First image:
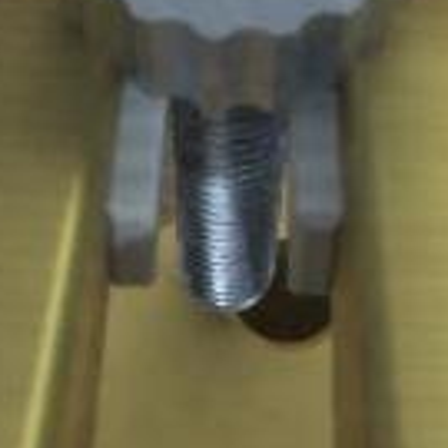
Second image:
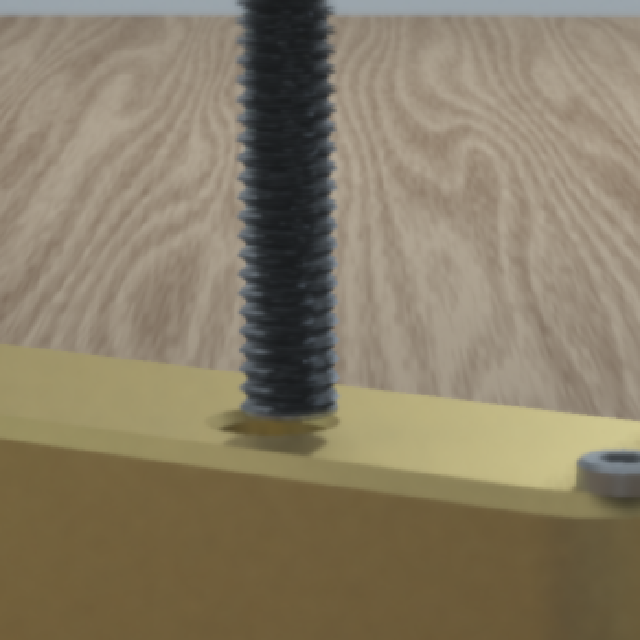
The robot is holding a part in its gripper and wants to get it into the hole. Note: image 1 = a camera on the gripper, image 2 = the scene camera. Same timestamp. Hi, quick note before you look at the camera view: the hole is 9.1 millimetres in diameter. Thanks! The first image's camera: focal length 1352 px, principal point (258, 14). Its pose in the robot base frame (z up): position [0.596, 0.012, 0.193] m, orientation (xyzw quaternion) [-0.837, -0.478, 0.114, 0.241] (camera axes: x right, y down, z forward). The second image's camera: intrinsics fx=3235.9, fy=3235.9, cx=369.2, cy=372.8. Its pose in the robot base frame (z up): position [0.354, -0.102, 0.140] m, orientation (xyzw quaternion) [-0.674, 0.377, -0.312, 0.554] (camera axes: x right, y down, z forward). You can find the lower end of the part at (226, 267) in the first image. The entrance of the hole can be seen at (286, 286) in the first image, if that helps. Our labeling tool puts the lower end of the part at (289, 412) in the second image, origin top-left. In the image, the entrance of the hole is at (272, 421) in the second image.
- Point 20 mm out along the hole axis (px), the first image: (303, 188)
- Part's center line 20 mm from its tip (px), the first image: (229, 161)
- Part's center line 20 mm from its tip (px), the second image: (286, 159)
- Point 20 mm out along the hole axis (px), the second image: (271, 173)
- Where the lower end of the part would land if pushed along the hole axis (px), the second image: (289, 434)
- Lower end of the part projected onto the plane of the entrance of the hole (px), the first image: (225, 274)
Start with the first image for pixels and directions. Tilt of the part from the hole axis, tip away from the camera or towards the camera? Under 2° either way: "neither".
neither
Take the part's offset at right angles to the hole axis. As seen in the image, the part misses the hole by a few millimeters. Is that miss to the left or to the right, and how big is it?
To the left, 5.1 mm
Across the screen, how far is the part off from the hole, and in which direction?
5.1 mm to the left
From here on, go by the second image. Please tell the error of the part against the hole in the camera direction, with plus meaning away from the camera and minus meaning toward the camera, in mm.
-4.9 mm
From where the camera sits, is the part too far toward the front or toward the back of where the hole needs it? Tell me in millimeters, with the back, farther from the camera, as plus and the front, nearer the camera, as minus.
-4.9 mm
